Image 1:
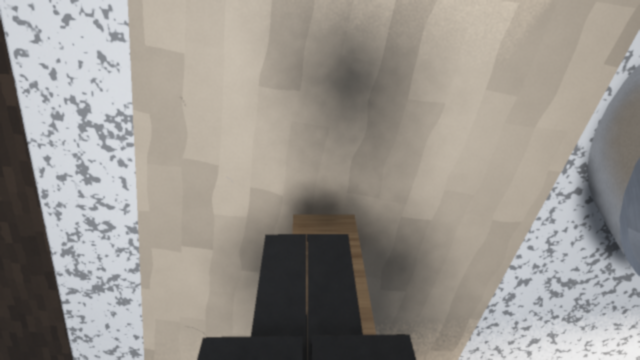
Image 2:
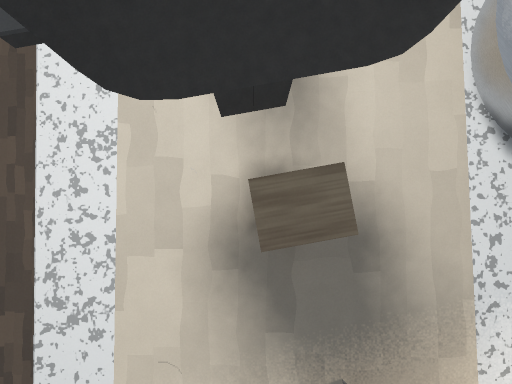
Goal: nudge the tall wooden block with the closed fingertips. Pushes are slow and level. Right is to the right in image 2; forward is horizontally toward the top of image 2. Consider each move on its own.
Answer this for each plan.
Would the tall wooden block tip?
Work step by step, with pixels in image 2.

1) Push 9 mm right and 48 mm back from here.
Center of mass: (289, 209)
Path: (251, 98) to (271, 208)
The push is 73 mm up, and the edge of the base is 14 mm past the center of mass.
Tipping takes table friction over about 0.2, and most tables have more.
Answer: Yes.

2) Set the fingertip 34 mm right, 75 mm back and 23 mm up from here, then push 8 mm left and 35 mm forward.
Center of mass: (289, 209)
Path: (345, 284) to (320, 187)
The push is 96 mm up, and the edge of the base is 15 mm past the center of mass.
Tipping takes table friction over about 0.2, and most tables have more.
Answer: Yes.
